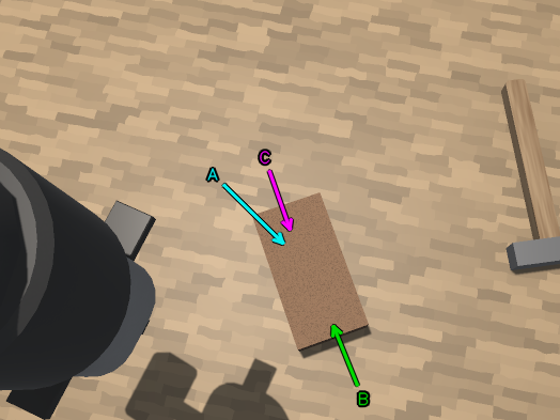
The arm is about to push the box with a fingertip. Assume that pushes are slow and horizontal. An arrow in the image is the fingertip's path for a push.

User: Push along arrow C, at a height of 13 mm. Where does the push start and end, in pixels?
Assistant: From [269, 171] to [289, 228]

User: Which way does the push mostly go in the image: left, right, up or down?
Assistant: down

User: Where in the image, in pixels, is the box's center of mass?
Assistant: [309, 271]

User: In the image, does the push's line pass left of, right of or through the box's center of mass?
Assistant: Through it

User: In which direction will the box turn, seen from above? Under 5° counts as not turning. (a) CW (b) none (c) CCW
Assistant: b
